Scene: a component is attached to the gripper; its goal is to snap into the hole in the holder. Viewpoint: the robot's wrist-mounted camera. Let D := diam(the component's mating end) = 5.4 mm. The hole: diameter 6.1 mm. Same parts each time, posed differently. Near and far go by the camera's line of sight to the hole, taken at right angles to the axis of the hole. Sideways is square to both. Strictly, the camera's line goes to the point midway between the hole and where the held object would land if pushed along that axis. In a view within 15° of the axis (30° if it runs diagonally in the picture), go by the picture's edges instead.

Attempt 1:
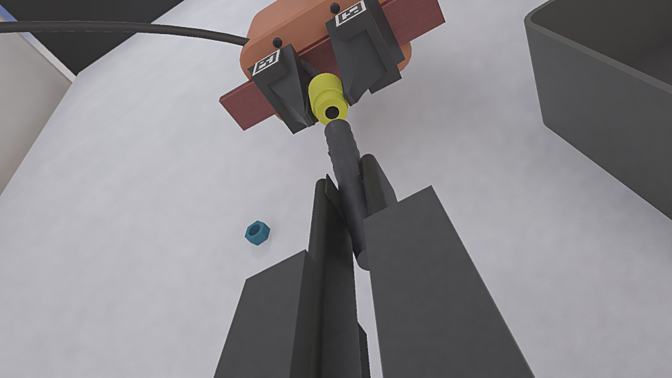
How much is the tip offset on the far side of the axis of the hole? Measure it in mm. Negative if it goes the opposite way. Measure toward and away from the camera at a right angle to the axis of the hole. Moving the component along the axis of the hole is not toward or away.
0.0
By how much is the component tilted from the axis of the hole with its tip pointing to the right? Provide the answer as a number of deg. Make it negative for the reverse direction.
0
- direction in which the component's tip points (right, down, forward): [-0.14, -0.60, 0.79]

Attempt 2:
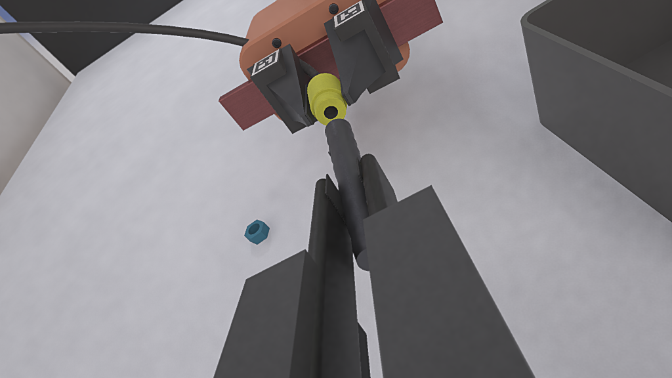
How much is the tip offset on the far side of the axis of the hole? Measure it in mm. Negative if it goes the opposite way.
-0.8
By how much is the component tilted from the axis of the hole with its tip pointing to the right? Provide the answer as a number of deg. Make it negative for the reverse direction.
0
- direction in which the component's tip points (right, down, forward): [-0.13, -0.60, 0.79]

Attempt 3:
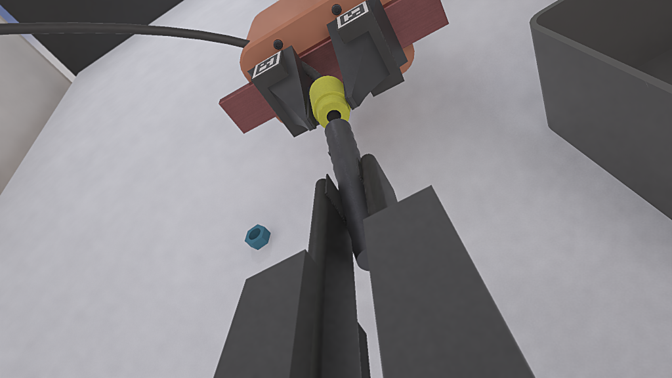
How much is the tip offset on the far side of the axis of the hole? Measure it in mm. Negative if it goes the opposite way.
0.1
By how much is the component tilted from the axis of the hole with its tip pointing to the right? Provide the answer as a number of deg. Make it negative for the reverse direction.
0
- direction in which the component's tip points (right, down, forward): [-0.14, -0.60, 0.79]

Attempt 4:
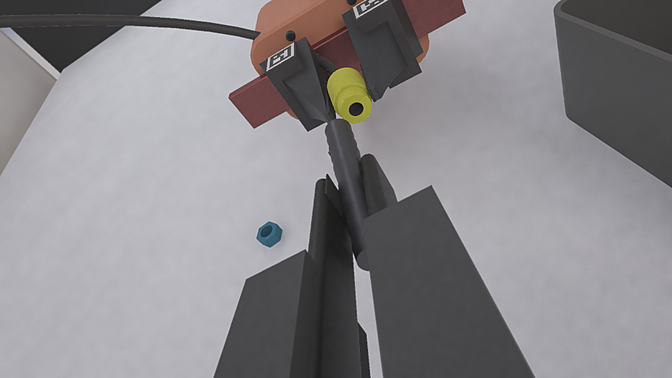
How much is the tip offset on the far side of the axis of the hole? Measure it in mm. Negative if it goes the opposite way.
1.3
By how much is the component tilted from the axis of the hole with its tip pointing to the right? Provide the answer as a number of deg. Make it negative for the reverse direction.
2
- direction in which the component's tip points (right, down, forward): [-0.13, -0.60, 0.79]

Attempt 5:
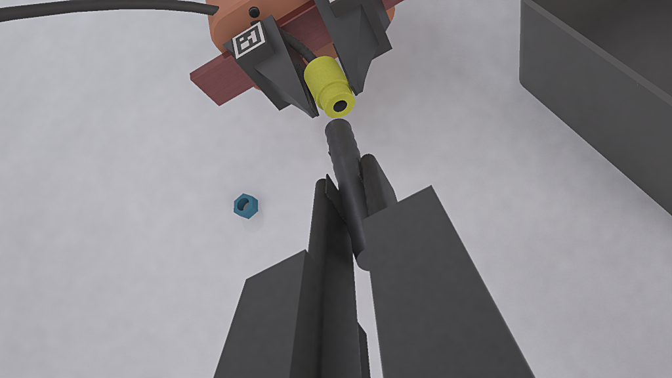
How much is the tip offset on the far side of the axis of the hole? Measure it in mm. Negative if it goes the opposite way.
0.3
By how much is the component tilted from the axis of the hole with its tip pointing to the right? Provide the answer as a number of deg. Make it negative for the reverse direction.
5
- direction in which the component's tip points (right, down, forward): [-0.13, -0.60, 0.79]

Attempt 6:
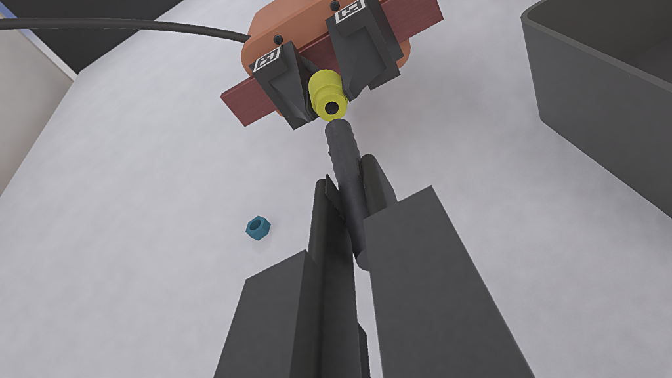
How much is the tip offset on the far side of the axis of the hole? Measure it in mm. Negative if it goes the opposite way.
0.0
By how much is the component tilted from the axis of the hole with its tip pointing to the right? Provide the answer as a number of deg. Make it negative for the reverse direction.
0
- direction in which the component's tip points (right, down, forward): [-0.13, -0.60, 0.79]

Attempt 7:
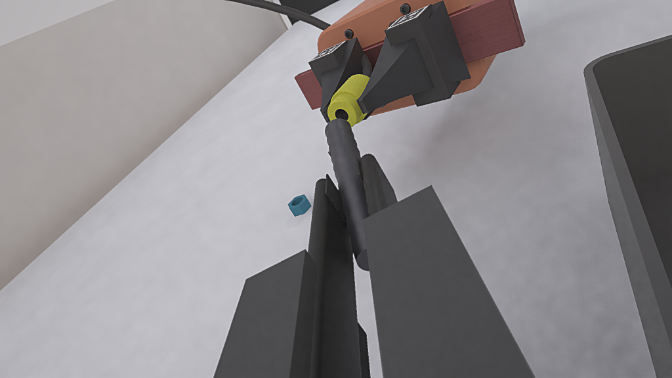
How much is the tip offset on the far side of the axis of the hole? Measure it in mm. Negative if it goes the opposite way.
-1.8
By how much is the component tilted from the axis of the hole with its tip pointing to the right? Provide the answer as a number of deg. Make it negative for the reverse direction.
-24
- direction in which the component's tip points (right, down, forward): [-0.13, -0.60, 0.79]

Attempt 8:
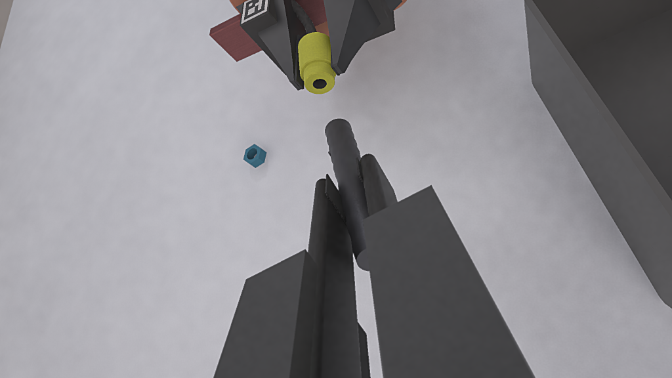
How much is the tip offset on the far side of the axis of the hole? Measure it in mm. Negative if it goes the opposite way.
-1.6
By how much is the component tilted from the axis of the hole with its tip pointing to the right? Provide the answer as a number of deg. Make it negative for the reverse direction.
-4
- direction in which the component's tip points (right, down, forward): [-0.13, -0.60, 0.79]
